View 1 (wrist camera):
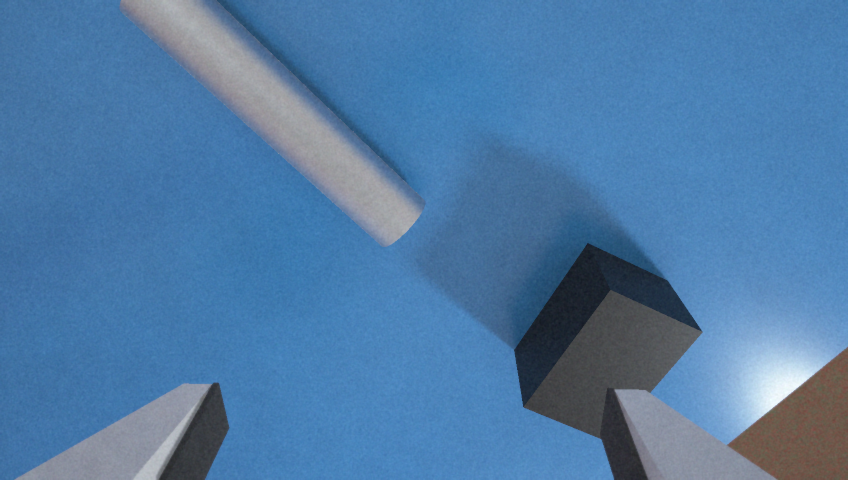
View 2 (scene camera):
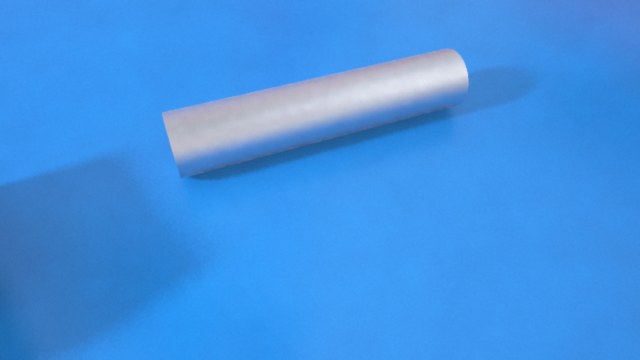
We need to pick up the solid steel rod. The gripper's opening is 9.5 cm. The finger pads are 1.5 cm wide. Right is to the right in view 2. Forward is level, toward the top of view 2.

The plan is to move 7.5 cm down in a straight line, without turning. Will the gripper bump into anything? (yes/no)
no
